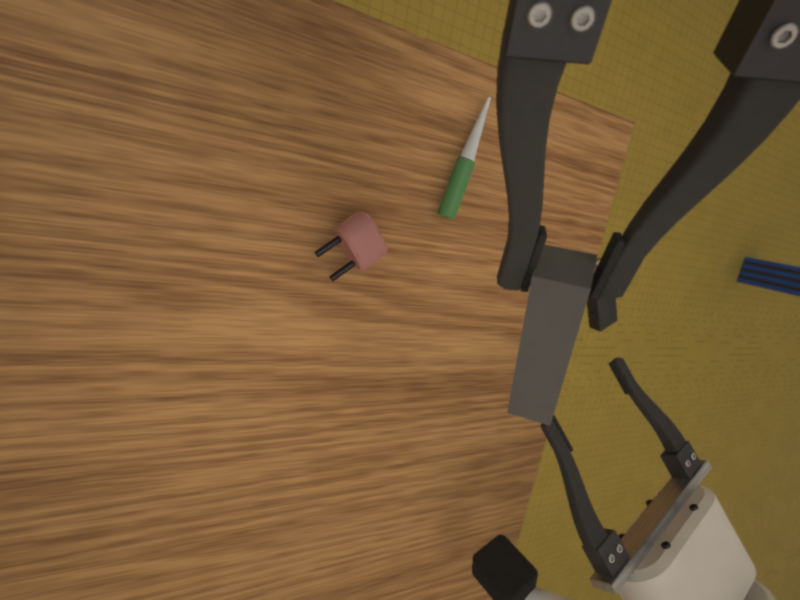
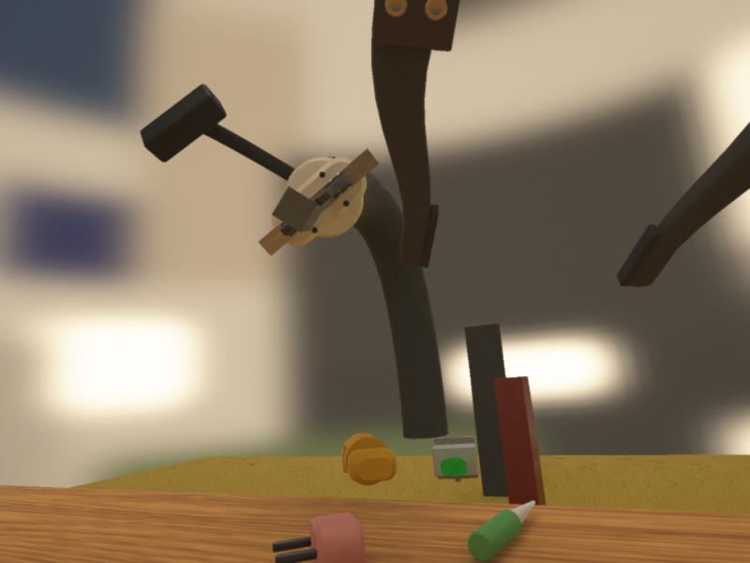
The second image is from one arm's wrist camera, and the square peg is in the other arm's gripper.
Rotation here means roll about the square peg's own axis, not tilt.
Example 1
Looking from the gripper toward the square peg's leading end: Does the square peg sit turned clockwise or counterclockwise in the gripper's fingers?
Clockwise
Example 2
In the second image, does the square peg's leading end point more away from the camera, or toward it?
Toward
